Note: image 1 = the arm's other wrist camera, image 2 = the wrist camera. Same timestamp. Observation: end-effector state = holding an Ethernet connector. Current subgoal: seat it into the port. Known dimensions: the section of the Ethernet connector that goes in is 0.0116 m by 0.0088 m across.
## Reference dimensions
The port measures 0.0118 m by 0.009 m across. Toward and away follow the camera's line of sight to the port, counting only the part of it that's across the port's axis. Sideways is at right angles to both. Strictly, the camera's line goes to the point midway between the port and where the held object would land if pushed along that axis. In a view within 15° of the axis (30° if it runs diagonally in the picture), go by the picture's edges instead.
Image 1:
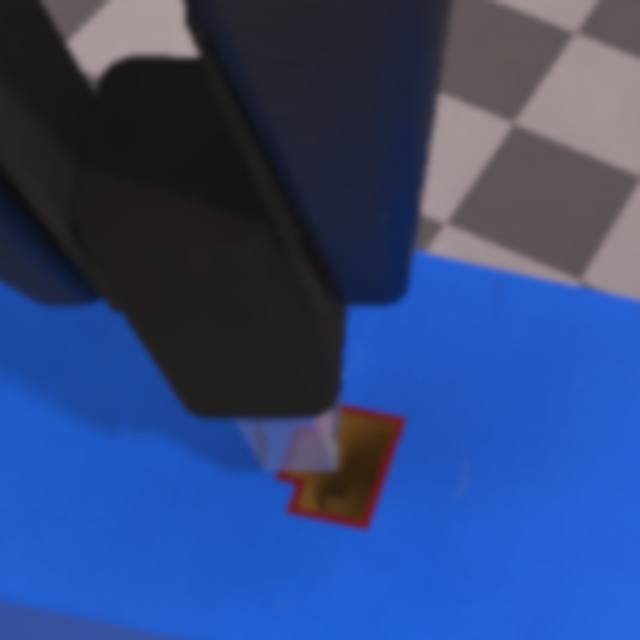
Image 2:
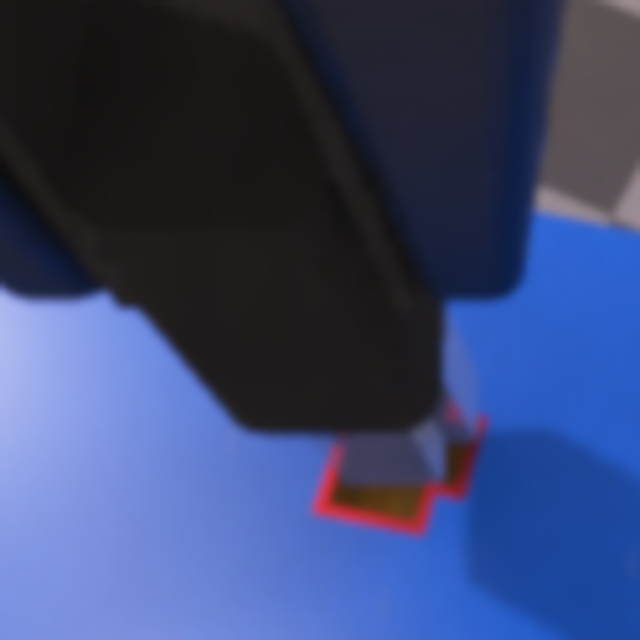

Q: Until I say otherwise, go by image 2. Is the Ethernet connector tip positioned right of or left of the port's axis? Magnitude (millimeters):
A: 2.7 mm right
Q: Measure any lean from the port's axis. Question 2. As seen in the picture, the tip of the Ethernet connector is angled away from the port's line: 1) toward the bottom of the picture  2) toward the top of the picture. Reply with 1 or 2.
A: 1
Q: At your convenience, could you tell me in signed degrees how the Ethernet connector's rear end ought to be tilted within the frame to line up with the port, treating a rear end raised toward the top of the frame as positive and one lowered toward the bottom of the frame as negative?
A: -2.6°
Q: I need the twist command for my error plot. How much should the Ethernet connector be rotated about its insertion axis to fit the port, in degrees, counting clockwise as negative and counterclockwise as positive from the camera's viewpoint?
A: -13.5°
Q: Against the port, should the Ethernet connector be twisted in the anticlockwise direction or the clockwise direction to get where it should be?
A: clockwise
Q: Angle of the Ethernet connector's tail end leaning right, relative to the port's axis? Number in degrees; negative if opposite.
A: 1.0
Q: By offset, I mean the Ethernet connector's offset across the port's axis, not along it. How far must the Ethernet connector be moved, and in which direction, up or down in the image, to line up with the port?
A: 0.7 mm up
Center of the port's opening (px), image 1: [347, 464]
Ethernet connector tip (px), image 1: [306, 416]
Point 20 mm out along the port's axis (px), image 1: [311, 359]
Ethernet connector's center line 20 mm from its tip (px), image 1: [253, 303]
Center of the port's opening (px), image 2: [393, 441]
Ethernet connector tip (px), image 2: [399, 410]
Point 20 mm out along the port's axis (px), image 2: [310, 335]
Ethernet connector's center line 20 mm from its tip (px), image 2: [318, 276]
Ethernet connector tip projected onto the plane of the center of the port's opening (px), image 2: [428, 450]
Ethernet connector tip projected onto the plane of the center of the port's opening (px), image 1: [321, 457]
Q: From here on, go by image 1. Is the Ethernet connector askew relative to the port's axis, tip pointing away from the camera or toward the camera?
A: Away
